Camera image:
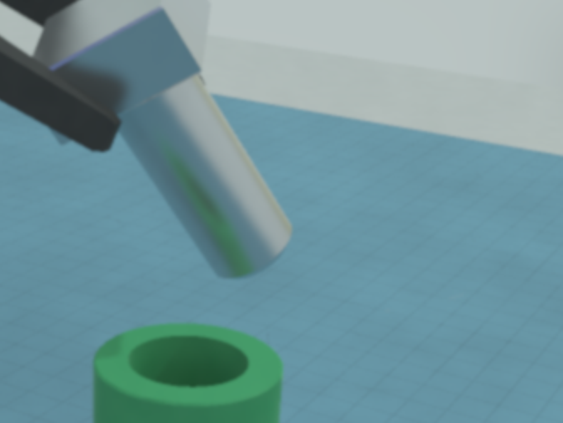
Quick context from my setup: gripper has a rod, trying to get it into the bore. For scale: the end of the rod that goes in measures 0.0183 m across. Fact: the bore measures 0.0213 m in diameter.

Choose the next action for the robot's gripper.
Swing the rod's rear end 32.3° right and 12.0° to the far side, pivoting on its tip. Move the rod 11.8 mm left and 39.8 mm to the near side. Then slide it straight in.
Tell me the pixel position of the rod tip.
(256, 255)
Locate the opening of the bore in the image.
(188, 360)
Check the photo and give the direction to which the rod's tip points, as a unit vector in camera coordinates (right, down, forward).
[0.50, 0.69, 0.51]
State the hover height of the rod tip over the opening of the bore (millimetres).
5.5 mm
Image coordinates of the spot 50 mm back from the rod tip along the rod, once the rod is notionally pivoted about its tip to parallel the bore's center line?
(272, 0)
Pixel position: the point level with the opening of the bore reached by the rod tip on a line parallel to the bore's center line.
(255, 280)
